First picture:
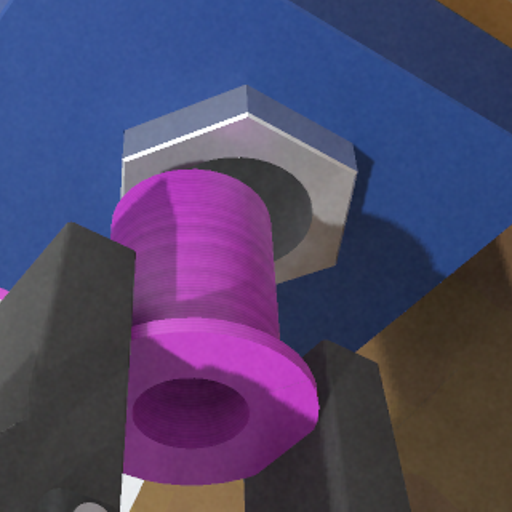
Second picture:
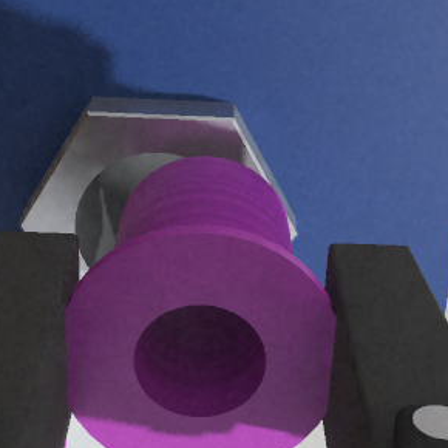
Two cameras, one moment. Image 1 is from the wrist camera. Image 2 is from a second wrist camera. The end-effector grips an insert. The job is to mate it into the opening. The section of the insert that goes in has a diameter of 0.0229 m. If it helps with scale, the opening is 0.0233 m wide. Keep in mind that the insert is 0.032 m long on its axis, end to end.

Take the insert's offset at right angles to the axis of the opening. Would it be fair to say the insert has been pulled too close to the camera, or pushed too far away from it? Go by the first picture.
pulled
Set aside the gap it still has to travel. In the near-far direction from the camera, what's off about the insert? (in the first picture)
It's too near the camera.
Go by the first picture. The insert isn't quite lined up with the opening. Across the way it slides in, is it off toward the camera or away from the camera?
toward
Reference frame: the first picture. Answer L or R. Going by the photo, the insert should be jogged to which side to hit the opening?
R
